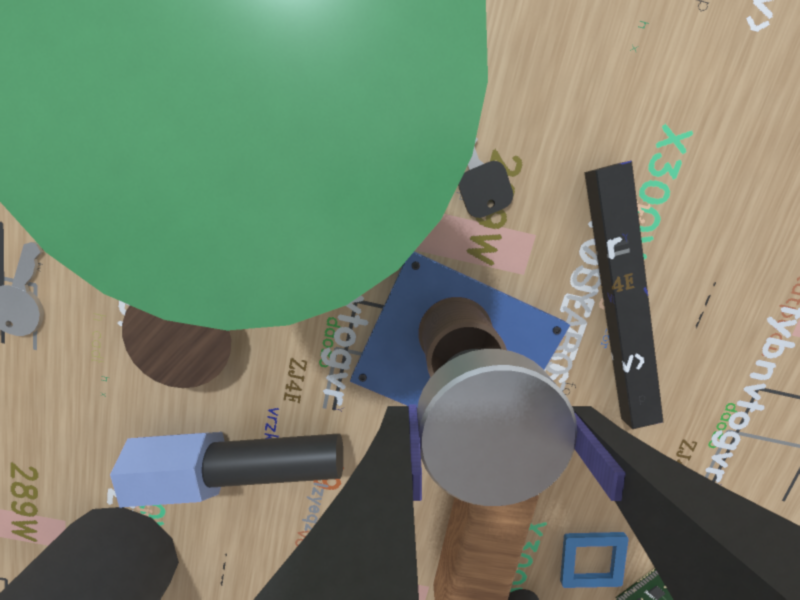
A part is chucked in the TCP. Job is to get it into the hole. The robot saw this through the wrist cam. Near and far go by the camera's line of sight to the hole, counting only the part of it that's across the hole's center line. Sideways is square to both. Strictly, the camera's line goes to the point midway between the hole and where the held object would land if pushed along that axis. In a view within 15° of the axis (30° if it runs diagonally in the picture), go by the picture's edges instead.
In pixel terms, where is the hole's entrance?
(467, 360)

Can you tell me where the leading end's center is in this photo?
(473, 380)

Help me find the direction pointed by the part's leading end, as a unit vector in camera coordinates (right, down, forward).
[0.00, -0.24, 0.97]

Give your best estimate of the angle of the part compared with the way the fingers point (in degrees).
0°

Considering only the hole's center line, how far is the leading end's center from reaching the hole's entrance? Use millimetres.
28.9 mm

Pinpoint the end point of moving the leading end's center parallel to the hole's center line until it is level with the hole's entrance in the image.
(461, 351)

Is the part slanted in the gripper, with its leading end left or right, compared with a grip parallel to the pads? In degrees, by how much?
0°

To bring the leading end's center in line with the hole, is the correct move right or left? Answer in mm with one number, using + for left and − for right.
-0.9

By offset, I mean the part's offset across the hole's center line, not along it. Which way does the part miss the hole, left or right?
left

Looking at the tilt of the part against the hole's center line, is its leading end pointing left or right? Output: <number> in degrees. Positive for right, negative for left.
0

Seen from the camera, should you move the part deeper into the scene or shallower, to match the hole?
Deeper
